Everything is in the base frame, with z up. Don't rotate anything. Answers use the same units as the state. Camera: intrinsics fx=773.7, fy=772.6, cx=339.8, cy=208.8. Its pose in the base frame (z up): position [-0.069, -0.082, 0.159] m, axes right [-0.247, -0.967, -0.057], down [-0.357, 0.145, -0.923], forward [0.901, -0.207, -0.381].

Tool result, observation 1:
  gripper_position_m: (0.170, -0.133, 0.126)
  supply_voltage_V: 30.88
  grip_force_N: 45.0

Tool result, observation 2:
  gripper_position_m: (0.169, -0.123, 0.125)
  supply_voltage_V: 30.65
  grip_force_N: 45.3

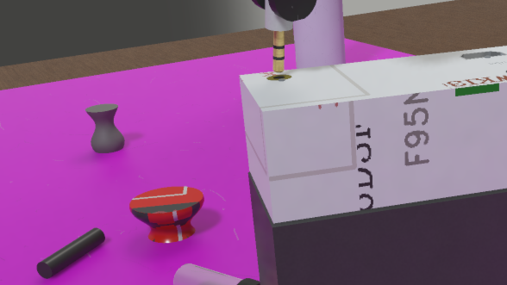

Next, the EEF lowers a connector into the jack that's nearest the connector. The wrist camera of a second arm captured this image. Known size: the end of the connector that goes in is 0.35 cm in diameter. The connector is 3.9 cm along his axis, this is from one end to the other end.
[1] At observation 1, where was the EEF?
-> (0.170, -0.133, 0.126)
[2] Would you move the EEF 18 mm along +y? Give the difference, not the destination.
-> (0.000, 0.018, 0.000)
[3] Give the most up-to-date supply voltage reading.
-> 30.65 V
